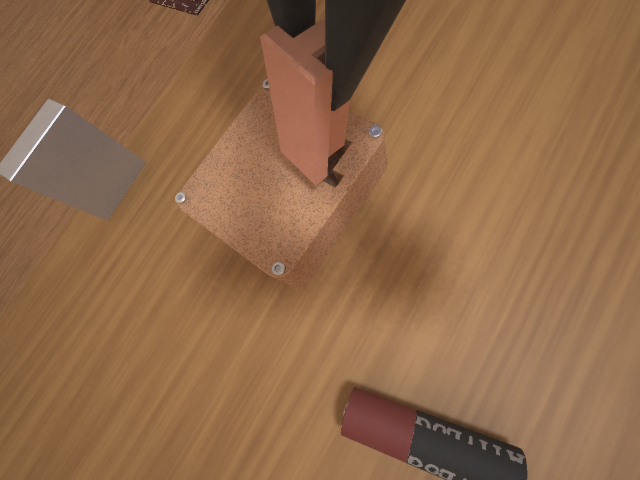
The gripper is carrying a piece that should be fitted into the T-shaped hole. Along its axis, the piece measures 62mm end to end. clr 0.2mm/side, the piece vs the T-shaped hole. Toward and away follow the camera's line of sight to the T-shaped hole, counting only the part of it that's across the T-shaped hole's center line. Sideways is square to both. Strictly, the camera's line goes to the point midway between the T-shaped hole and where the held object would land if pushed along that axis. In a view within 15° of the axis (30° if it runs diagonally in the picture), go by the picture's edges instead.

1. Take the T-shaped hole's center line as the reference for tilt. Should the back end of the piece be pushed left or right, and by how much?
Left, 14.4°

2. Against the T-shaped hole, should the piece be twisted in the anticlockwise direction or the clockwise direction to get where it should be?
anticlockwise

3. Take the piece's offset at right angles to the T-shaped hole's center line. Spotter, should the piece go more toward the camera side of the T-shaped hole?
No

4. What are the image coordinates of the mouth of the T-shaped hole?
[329, 157]

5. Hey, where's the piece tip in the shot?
[317, 154]

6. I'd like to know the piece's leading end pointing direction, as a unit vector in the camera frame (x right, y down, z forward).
[-0.01, 0.33, 0.94]

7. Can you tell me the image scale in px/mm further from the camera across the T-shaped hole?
1.6

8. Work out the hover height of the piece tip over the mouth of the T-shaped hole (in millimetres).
12.4

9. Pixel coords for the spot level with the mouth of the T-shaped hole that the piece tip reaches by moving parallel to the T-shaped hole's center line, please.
[323, 167]
